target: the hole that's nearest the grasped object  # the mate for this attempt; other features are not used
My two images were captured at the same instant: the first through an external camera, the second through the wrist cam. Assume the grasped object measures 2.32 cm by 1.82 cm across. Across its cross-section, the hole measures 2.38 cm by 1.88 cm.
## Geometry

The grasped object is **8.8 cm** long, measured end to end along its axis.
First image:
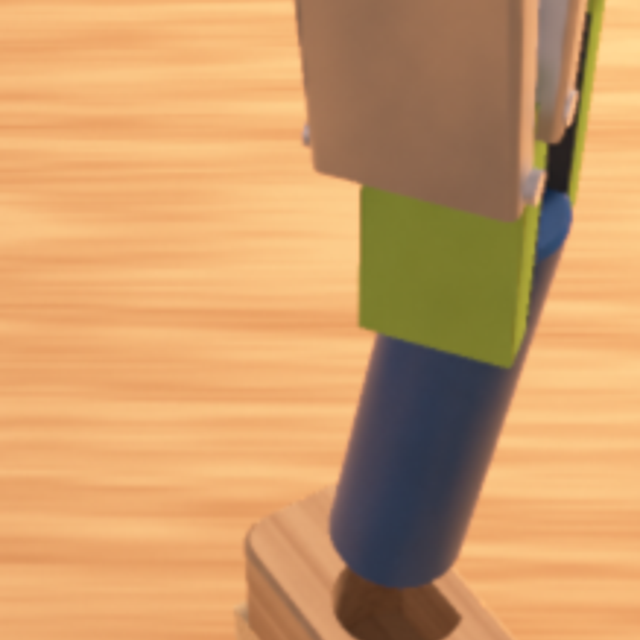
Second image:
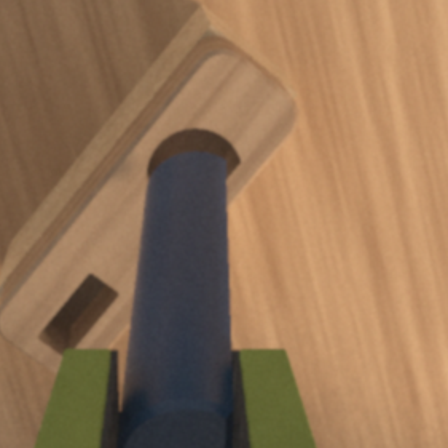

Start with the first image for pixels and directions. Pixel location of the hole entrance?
[399, 598]
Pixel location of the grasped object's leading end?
[395, 533]
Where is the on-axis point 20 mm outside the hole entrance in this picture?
[400, 524]
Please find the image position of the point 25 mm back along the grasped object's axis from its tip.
[419, 450]
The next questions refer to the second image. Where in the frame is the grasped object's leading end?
[196, 195]
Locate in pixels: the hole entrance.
[194, 175]
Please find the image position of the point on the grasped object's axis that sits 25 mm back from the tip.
[194, 251]
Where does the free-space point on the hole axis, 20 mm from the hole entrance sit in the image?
[199, 199]
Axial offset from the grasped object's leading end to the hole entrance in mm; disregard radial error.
18 mm
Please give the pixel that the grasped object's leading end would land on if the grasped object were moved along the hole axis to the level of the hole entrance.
[191, 172]
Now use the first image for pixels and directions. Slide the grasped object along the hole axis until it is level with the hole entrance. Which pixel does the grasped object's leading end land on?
[394, 600]
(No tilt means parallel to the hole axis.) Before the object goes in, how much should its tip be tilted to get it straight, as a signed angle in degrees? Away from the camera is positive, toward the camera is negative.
-7°
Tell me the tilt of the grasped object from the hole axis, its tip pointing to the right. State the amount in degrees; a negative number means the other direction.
-9
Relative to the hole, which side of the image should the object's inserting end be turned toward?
Right
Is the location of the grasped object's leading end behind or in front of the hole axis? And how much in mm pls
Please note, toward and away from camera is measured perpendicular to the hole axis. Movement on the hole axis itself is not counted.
1 mm in front
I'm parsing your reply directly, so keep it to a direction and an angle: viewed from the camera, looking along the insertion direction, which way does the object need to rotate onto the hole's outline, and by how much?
clockwise 39°
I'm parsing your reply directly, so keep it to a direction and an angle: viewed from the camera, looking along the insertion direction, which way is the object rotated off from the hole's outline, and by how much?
counterclockwise 39°
